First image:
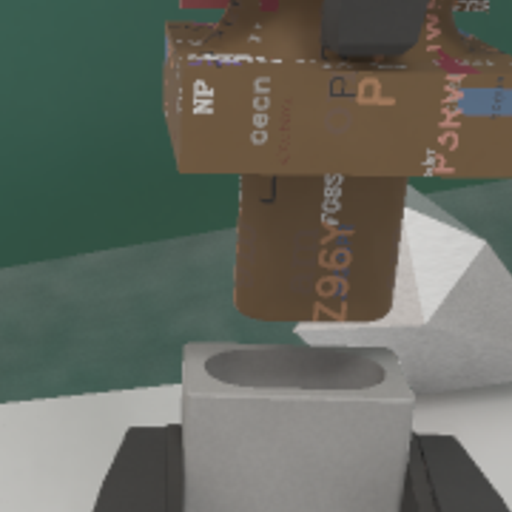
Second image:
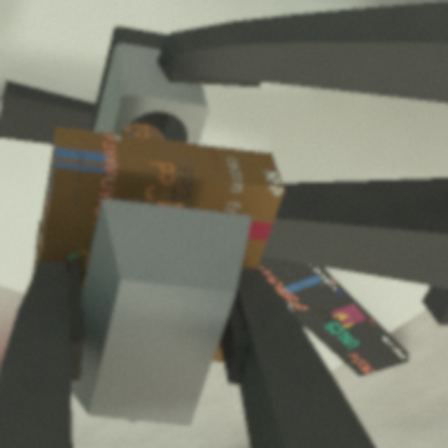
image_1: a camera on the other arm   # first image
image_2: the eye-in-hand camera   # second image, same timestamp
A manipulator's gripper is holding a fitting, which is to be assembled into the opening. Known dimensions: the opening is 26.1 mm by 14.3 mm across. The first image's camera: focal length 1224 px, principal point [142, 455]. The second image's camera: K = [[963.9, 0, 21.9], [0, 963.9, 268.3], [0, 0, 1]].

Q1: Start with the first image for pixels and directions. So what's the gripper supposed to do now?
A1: Twist the fitting 3° clockwise, as seen from its rear end. Shift the fitting 2 mm to the left and 5 mm nearer to the camera. Then slide it straight in.

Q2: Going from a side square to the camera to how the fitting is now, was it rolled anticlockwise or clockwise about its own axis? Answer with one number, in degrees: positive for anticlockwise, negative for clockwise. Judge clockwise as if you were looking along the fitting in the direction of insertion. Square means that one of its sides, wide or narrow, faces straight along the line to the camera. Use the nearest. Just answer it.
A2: +11

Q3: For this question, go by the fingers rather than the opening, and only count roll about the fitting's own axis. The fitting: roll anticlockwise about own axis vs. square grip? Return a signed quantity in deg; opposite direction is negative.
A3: -6
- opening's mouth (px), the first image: [294, 369]
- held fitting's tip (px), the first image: [311, 309]
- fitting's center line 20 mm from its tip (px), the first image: [324, 171]
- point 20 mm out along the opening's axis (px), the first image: [306, 233]
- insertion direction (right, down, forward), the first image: [-0.02, 0.89, 0.45]
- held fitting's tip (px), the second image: [133, 167]
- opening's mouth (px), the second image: [149, 162]
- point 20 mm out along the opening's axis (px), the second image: [156, 212]
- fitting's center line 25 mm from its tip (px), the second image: [142, 234]
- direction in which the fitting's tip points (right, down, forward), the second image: [0.02, -0.61, 0.79]
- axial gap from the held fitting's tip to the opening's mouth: 7 mm
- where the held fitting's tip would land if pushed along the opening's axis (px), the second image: [131, 149]
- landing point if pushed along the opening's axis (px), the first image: [307, 357]
